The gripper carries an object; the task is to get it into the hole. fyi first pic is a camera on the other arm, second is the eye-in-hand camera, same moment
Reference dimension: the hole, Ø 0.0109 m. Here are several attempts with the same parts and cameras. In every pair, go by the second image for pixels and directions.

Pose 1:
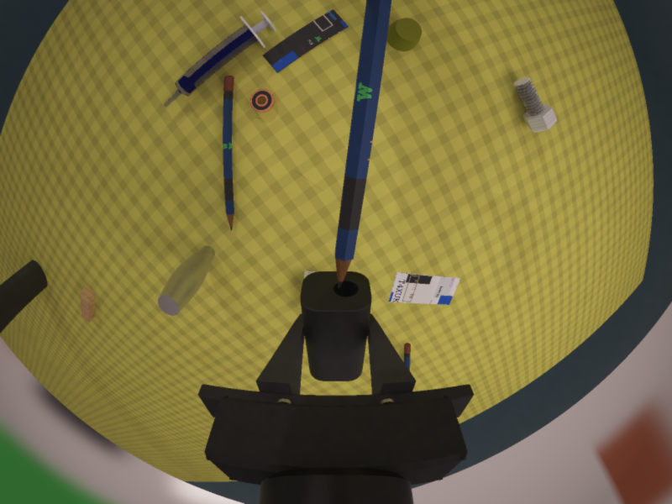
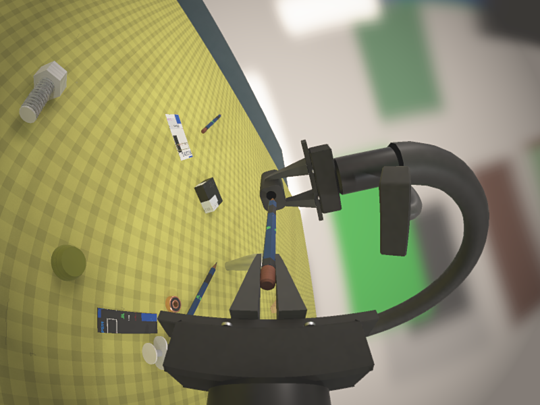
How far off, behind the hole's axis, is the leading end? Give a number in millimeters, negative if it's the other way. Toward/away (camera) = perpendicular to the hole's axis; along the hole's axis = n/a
2.7
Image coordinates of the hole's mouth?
(271, 195)
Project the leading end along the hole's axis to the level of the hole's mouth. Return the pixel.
(272, 197)

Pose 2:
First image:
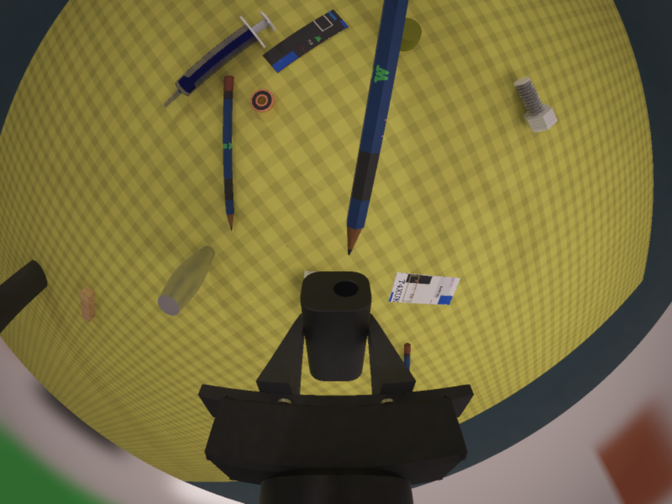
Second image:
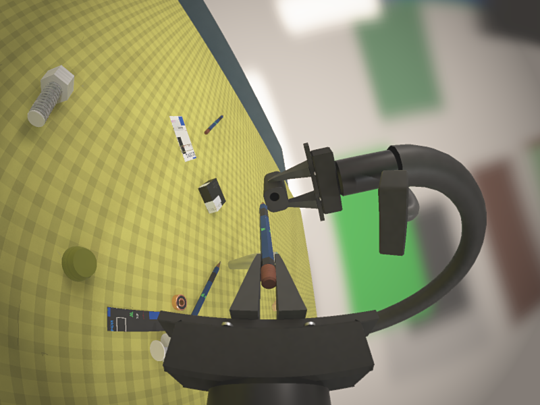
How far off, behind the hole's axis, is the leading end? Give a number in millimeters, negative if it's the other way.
2.1
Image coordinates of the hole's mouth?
(274, 197)
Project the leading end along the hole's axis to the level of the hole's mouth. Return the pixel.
(262, 198)

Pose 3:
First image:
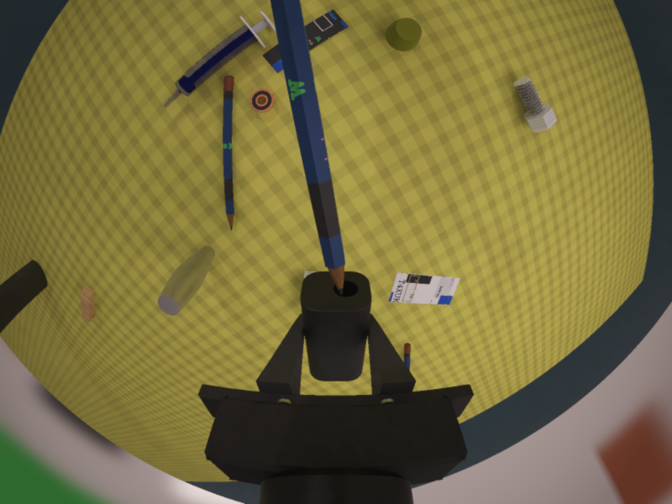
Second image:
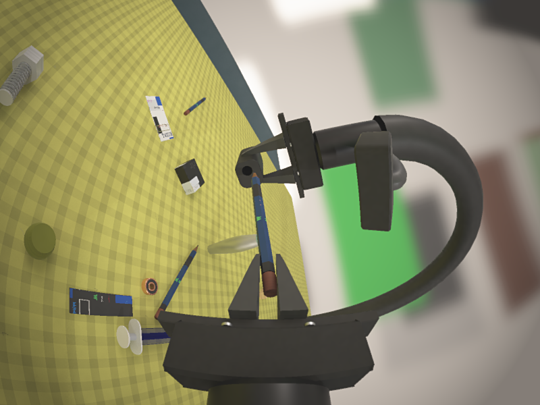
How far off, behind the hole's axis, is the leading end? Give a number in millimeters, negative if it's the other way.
-1.1
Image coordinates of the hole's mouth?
(247, 171)
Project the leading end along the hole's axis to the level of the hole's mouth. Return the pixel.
(254, 170)

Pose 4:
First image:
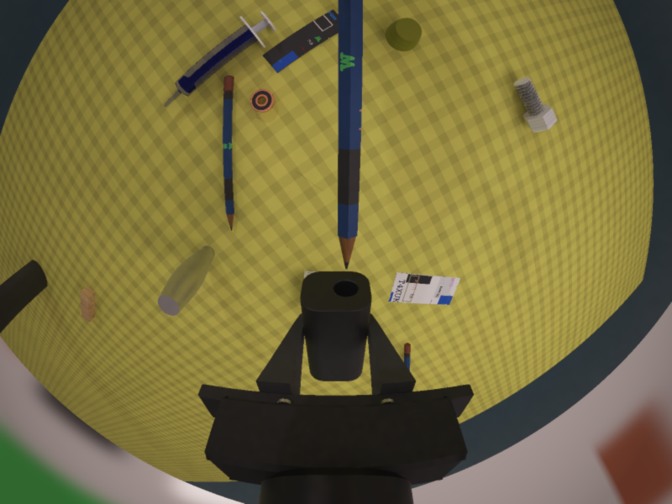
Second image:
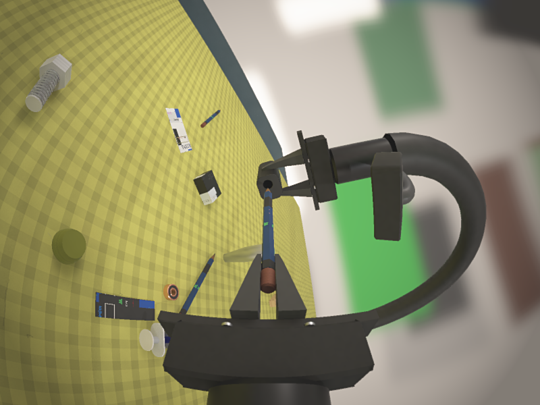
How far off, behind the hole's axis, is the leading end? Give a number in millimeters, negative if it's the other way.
0.0
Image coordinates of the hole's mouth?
(267, 184)
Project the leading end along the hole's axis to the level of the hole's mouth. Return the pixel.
(267, 184)

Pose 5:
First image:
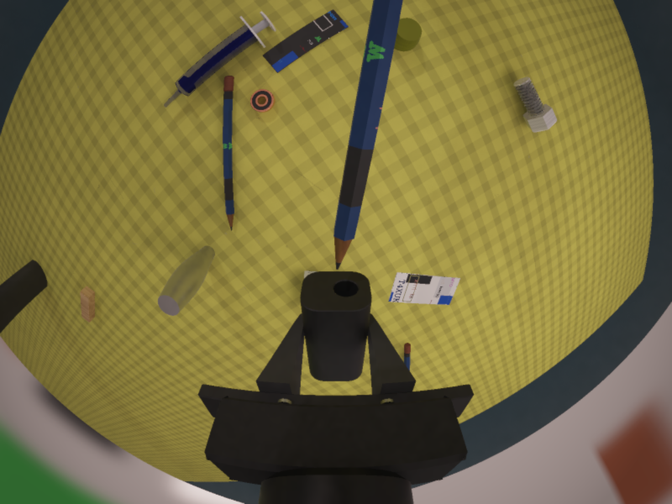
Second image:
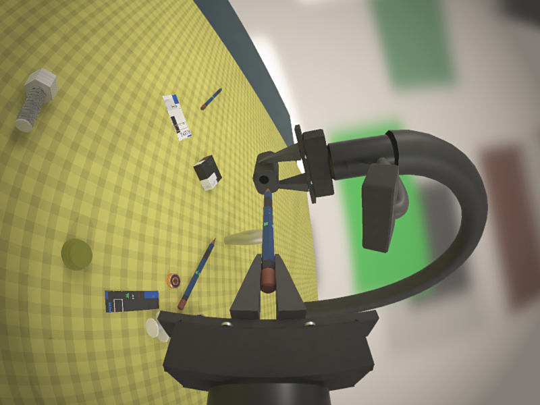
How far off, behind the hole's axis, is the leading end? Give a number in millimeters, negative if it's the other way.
2.2
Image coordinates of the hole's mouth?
(263, 180)
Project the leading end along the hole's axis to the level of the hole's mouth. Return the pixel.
(268, 182)
